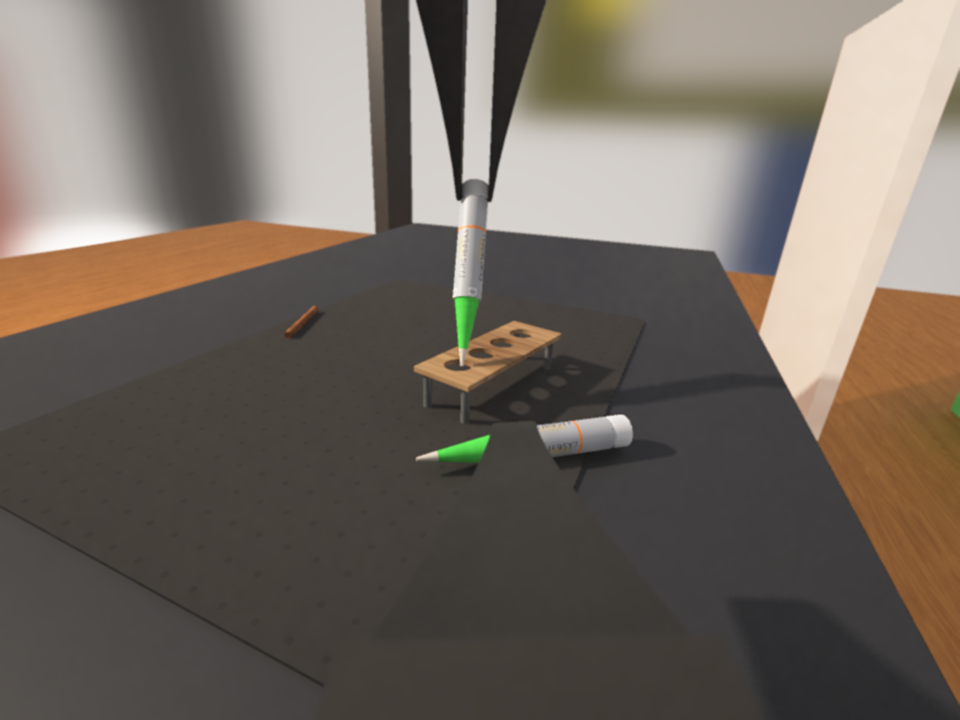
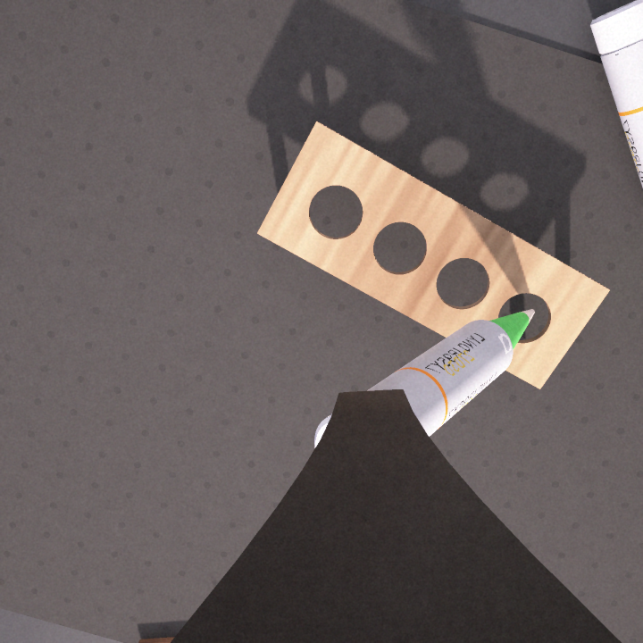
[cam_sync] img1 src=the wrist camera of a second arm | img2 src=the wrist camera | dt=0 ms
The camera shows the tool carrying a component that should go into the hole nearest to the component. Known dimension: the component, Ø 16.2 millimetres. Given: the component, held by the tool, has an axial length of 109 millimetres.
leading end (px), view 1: (462, 365)
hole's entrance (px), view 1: (458, 365)
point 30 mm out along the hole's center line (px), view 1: (459, 314)
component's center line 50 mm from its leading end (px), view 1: (468, 280)
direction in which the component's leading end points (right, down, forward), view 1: [-0.07, 0.99, -0.14]
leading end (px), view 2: (532, 311)
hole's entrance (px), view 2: (524, 318)
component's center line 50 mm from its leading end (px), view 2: (467, 361)
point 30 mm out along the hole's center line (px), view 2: (548, 349)
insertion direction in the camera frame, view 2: [0.04, -0.29, 0.96]
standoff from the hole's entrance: 0.6 mm
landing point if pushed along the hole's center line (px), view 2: (531, 311)
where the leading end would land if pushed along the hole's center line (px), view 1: (462, 366)
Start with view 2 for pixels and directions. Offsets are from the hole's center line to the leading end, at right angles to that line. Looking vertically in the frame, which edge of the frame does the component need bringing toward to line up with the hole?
The bottom edge
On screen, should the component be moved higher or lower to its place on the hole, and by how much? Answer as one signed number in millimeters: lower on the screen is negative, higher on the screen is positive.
-2.5 mm
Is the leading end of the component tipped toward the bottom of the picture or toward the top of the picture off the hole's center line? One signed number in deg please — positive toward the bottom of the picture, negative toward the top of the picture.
-1.8
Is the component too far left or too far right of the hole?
right
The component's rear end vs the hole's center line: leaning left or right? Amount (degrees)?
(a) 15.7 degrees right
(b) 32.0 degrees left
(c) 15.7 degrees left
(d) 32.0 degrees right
b
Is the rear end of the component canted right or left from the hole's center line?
left
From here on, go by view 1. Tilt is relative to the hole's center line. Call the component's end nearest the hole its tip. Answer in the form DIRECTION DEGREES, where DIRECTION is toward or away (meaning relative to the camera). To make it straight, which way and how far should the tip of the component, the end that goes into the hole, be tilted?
away 32.0
